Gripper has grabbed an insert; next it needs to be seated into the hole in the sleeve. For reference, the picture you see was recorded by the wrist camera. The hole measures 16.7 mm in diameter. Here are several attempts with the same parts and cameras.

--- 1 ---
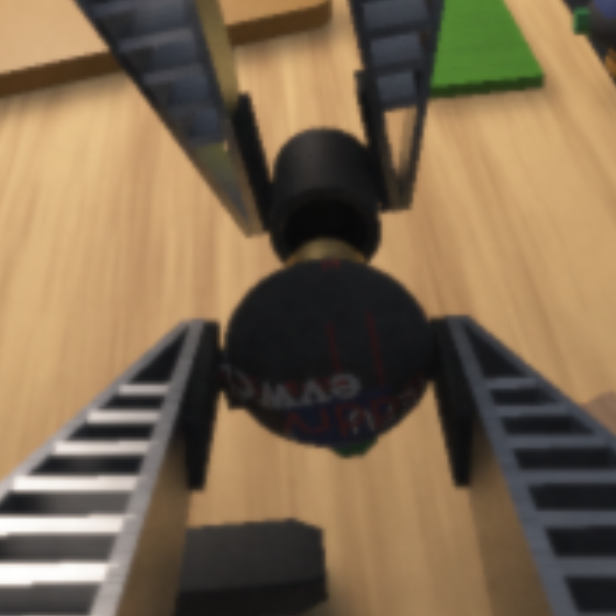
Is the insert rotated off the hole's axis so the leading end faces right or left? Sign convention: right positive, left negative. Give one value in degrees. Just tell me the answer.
0

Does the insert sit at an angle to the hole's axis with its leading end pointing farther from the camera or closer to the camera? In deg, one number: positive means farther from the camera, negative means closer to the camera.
0

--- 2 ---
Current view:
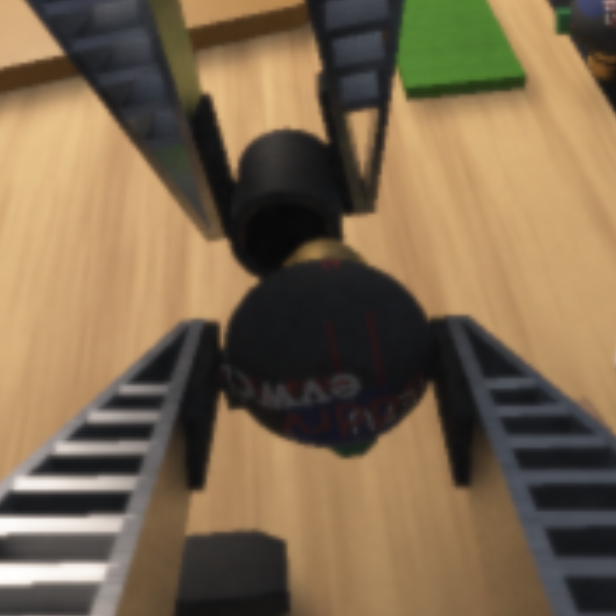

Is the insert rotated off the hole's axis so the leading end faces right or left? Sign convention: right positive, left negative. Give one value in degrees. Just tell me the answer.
0

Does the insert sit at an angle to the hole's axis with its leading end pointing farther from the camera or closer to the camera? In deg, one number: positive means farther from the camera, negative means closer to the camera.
0

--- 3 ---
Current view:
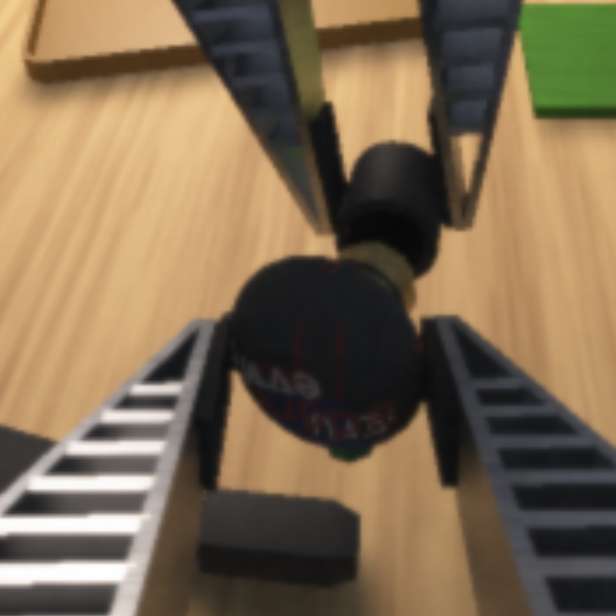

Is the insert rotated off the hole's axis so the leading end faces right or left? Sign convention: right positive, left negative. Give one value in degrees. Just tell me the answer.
17

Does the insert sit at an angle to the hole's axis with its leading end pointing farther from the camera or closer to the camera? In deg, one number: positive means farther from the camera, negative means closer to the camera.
-4
